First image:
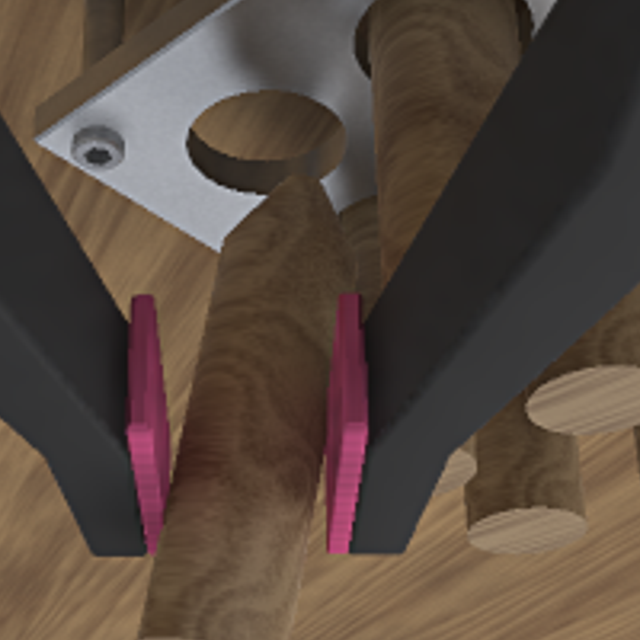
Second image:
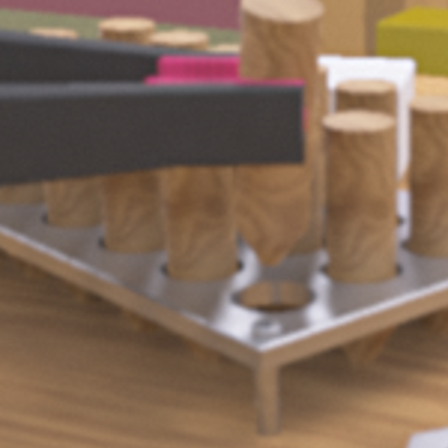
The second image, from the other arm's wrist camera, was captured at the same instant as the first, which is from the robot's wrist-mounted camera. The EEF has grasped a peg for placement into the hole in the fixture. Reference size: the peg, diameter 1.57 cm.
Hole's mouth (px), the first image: [266, 145]
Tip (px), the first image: [304, 185]
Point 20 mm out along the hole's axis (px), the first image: [268, 288]
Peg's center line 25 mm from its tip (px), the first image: [265, 381]
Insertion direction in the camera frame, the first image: [0.00, -0.91, 0.41]
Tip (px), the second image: [268, 260]
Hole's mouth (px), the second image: [273, 297]
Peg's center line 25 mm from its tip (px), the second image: [274, 155]
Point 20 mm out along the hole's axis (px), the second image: [270, 207]
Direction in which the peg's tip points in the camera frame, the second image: [-0.13, 0.79, 0.60]
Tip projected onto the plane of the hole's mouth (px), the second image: [270, 290]
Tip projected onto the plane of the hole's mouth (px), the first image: [302, 138]

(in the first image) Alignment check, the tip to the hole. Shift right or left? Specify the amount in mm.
Left, 4.3 mm

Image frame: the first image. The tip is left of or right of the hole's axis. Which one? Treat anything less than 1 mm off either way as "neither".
Right

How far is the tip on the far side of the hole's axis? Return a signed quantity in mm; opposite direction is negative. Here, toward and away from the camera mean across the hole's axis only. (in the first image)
-0.9

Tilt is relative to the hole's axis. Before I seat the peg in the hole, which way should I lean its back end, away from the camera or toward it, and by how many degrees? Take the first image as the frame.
Toward the camera, by 5 degrees.

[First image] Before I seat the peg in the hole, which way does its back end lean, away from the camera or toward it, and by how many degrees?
Away from the camera, by 5 degrees.
